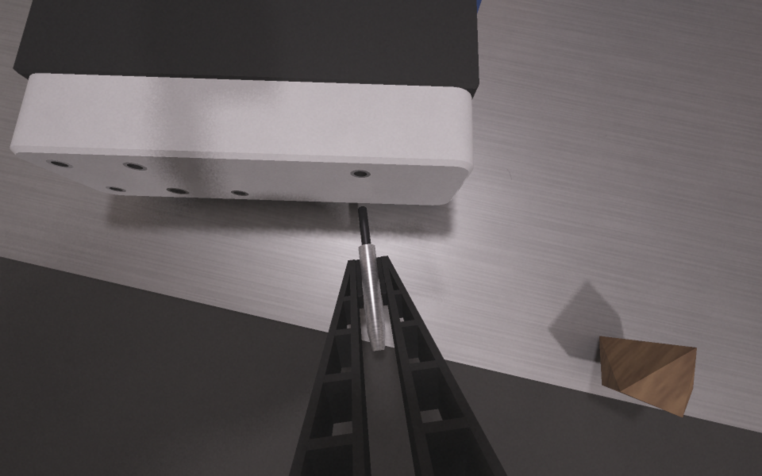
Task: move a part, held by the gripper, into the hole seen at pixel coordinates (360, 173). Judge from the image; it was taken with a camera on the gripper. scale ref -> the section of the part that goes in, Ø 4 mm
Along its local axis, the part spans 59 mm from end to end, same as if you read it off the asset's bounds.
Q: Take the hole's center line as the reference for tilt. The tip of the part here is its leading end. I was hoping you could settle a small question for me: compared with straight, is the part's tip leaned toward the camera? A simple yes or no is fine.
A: No
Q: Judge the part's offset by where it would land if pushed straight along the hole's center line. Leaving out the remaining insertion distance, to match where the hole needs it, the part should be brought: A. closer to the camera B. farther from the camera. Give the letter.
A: A
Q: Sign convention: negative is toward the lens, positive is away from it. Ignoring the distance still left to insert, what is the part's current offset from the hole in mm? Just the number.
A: 35.1
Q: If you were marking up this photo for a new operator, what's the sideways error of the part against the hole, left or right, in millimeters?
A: Right, 1.2 mm
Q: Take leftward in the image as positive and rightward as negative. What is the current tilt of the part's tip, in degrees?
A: 8°
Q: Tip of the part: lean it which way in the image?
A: Right
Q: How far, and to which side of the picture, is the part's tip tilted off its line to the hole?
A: 8° to the left
